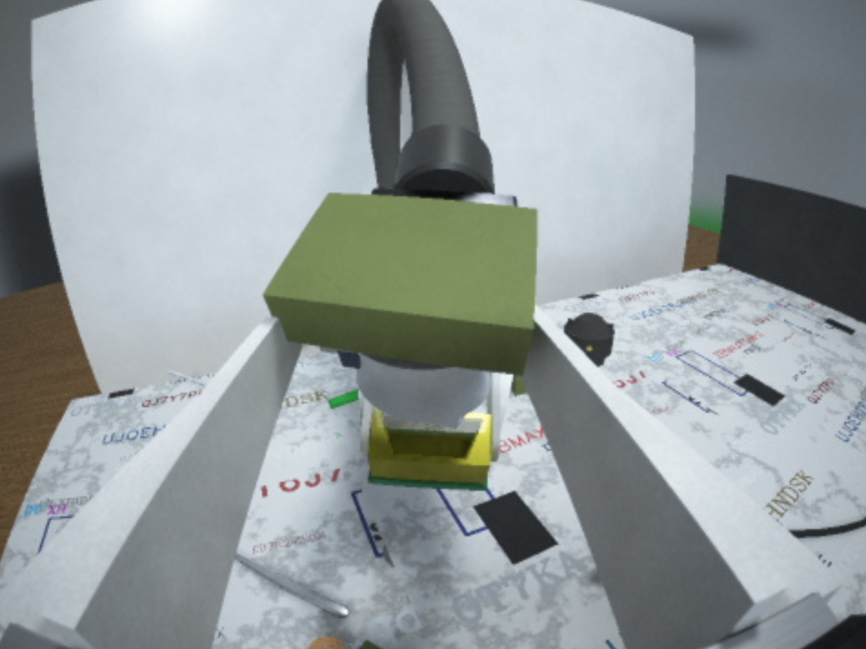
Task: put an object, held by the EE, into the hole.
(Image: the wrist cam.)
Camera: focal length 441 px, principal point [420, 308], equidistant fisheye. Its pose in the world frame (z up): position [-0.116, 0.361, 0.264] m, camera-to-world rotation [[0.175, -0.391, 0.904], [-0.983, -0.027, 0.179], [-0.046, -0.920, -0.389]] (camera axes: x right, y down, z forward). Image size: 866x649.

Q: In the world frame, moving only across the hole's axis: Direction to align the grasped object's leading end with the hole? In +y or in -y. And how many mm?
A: -y, 2.9 mm
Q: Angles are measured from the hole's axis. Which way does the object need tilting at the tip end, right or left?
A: Left
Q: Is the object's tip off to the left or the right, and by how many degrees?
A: The right, 4°
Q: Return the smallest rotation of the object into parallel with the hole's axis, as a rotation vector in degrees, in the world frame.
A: [3, 0, 1]
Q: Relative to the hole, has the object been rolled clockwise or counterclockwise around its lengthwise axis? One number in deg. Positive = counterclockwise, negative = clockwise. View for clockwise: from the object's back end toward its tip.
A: -8
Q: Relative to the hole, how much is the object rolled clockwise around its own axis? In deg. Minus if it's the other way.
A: 8
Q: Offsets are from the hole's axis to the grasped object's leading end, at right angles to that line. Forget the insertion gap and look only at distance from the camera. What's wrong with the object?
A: Too far from the camera.
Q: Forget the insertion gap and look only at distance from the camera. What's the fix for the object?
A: Move it toward the camera.
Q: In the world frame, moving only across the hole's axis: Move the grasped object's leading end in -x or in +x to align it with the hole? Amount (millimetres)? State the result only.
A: -x, 2.5 mm
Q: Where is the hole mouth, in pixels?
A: [430, 436]
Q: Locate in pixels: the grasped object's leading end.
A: [424, 406]
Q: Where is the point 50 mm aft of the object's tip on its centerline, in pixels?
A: [416, 310]
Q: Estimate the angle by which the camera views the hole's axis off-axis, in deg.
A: 26 degrees
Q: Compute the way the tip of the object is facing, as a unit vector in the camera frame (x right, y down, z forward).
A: [0.05, 0.68, 0.73]
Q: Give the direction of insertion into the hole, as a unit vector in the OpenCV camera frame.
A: [-0.01, 0.68, 0.73]
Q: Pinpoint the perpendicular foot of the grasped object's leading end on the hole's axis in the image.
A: [432, 413]
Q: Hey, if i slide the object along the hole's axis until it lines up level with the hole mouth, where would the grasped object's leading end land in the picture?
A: [424, 428]
